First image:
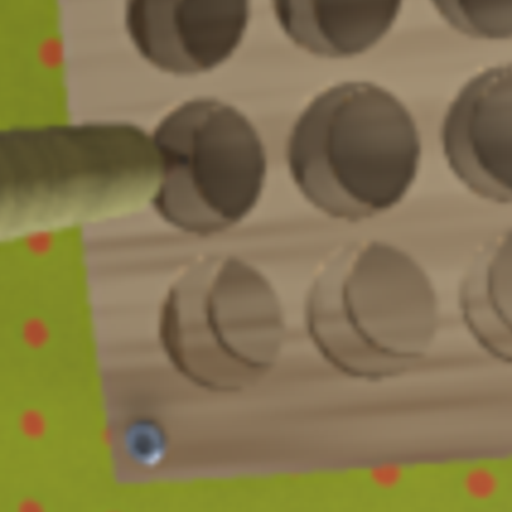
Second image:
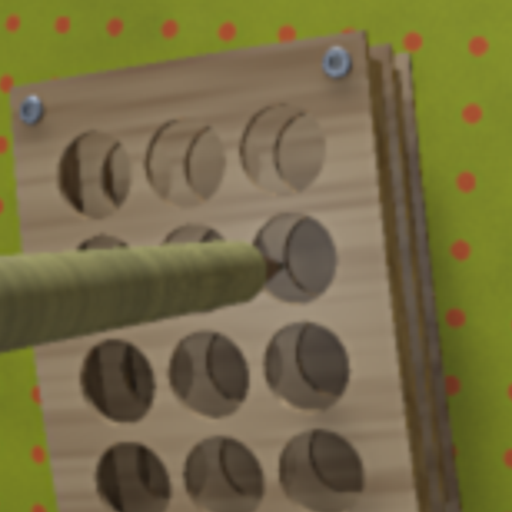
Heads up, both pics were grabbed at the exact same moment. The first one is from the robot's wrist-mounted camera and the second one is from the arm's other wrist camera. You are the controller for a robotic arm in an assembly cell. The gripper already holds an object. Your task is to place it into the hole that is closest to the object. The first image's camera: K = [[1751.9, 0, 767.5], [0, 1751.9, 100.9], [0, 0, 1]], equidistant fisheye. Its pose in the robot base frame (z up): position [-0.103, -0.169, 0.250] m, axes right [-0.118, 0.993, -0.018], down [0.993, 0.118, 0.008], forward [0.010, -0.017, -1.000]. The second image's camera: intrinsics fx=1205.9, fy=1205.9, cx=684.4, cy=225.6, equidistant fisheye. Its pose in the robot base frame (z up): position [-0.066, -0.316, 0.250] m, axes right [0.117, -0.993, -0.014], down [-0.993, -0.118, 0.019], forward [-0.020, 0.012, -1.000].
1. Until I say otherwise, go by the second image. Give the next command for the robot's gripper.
It's lined up and straight, so slide it straight in.
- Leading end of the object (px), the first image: (184, 159)
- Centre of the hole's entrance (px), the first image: (201, 165)
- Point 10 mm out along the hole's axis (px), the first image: (174, 169)
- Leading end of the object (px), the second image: (282, 266)
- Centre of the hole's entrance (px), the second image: (293, 259)
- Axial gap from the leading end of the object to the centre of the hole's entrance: 6.3 mm
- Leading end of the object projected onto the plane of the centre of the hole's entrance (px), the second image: (293, 264)
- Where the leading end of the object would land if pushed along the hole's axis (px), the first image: (201, 157)
